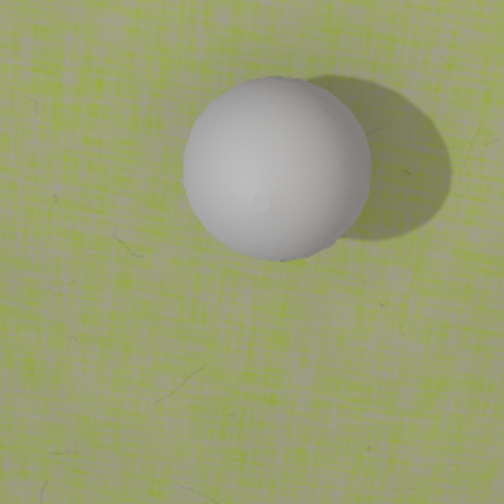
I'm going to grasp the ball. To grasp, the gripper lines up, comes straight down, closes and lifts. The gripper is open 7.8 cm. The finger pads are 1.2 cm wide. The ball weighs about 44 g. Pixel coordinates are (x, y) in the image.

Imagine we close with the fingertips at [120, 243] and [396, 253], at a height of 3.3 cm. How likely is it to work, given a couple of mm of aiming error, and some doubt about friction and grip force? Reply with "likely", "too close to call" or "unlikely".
unlikely
